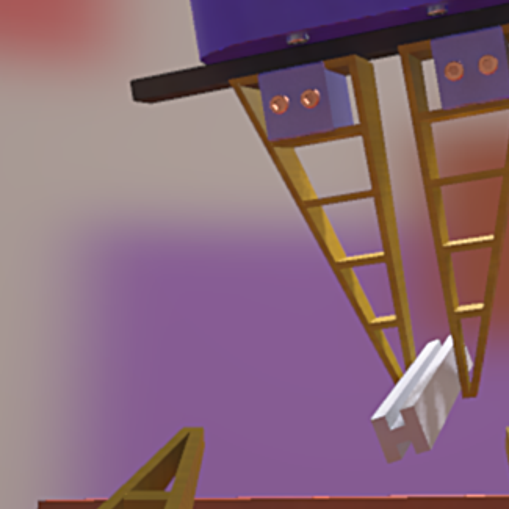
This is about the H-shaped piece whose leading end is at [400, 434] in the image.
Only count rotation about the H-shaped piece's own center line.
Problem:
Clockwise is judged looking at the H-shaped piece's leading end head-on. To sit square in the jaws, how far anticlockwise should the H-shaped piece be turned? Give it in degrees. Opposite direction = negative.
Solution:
-12.0
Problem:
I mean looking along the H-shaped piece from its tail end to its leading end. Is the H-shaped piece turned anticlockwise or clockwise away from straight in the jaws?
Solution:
clockwise
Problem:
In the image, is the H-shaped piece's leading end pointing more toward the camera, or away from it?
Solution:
toward
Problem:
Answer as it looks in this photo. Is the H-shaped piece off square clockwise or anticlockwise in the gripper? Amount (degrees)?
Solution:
anticlockwise, 12.0°
